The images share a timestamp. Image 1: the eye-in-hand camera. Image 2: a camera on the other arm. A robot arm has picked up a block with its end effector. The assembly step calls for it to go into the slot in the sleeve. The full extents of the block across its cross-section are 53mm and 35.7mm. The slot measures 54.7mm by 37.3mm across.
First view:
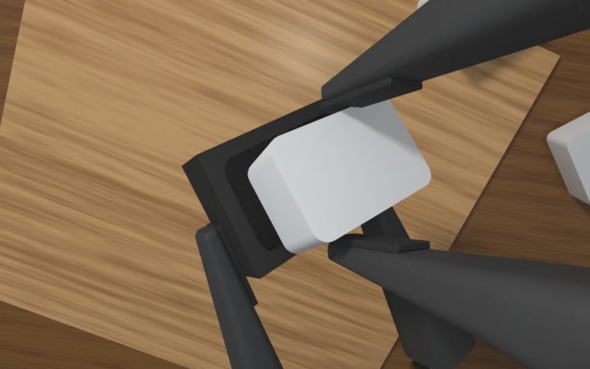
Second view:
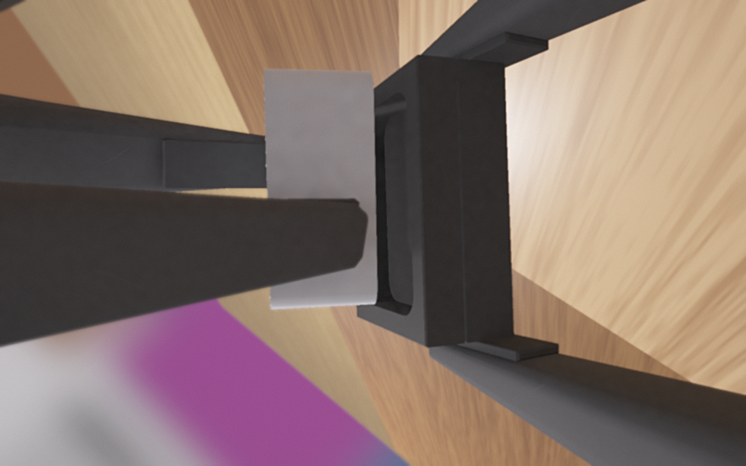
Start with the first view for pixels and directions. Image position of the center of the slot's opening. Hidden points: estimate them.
[301, 177]
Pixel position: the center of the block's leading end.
[325, 183]
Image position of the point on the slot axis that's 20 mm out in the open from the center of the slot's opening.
[330, 169]
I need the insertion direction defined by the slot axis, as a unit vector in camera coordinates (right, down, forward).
[-0.47, 0.13, 0.87]
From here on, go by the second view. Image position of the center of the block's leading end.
[362, 190]
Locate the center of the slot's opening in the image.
[381, 207]
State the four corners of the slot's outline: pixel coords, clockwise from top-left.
[355, 120], [406, 86], [414, 319], [361, 301]
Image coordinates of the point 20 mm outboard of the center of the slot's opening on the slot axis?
[308, 208]
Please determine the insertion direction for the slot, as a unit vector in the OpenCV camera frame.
[0.94, -0.03, 0.35]
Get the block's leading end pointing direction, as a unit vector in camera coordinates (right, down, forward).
[0.98, -0.03, 0.17]
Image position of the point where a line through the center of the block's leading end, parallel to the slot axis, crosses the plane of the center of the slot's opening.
[388, 190]
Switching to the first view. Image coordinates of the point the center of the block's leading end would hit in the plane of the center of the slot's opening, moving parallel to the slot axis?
[315, 185]
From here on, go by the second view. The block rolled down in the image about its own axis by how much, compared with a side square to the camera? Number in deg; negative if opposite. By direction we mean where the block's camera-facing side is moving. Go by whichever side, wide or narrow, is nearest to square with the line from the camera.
-2
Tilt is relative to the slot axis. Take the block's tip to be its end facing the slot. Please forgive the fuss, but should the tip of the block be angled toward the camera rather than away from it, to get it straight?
No
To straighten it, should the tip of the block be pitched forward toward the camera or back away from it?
The tip should be pitched back away from the camera.
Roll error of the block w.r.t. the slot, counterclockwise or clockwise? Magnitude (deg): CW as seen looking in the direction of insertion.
clockwise, 3 degrees
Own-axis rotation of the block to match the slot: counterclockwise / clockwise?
counterclockwise
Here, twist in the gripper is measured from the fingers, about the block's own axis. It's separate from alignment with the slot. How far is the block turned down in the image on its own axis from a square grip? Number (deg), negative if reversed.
-22
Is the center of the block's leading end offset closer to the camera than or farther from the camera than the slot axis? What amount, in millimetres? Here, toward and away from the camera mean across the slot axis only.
closer, 5.1 mm
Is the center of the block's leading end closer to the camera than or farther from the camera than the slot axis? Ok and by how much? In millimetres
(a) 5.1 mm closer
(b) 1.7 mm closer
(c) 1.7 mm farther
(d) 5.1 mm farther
a
